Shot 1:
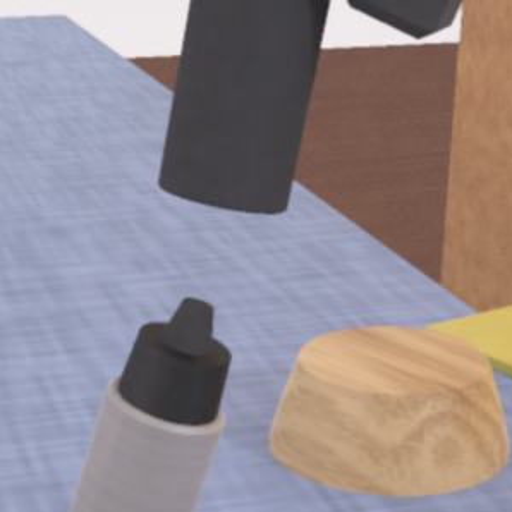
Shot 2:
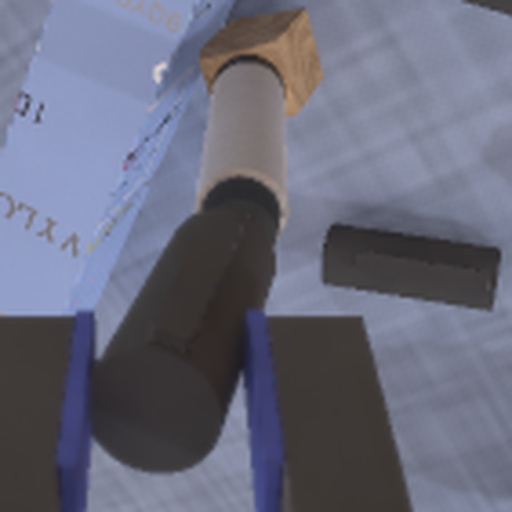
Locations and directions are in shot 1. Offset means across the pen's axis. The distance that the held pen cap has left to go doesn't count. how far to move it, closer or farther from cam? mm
closer, 4 mm

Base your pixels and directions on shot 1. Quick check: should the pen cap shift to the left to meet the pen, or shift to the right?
It should shift to the right.

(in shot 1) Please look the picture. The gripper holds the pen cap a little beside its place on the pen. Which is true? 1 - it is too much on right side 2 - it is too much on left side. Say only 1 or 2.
2

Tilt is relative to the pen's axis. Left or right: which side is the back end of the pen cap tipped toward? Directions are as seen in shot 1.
Left

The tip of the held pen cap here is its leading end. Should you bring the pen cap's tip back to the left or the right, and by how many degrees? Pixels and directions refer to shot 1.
The left, 7°

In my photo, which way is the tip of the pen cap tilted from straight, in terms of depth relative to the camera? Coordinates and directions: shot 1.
Toward the camera

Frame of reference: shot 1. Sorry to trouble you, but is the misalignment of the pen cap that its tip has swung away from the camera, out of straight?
No
